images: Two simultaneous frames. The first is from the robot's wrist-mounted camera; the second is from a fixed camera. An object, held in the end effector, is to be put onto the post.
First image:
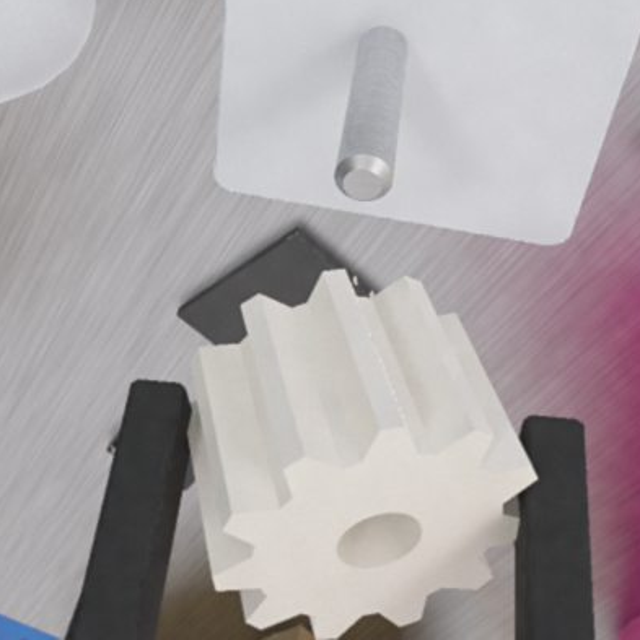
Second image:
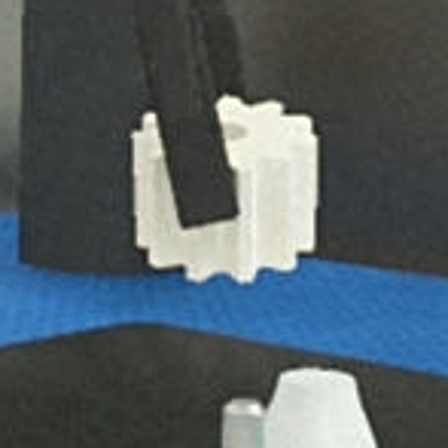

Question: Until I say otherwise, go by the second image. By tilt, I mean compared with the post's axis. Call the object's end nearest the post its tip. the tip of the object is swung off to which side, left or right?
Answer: right
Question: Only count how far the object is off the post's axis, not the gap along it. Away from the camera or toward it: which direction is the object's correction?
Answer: Toward the camera.
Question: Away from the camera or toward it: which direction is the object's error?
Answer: Away from the camera.
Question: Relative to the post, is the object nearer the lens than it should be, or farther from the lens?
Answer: Farther
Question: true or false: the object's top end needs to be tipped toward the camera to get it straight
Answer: false
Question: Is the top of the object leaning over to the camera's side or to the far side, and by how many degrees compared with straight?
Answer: To the camera's side, 21 degrees.
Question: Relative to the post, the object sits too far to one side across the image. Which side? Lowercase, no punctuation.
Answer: left
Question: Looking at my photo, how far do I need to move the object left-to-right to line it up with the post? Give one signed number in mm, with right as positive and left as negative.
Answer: +4.1 mm
